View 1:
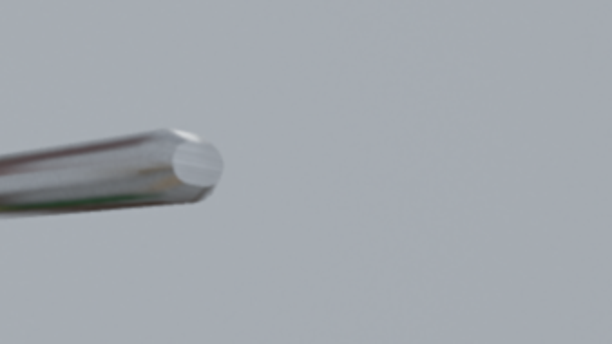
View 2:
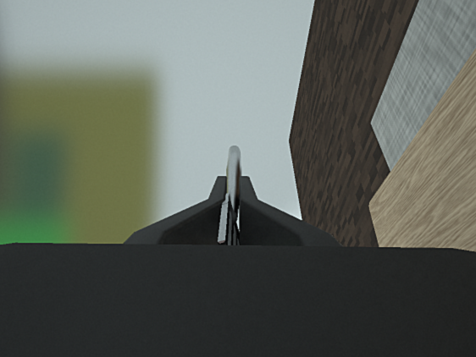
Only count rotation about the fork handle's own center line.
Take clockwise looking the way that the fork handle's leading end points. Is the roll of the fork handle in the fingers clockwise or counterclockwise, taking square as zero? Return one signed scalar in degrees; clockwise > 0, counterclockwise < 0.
-15
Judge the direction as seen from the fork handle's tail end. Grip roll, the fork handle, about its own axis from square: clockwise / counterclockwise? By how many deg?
15° counterclockwise
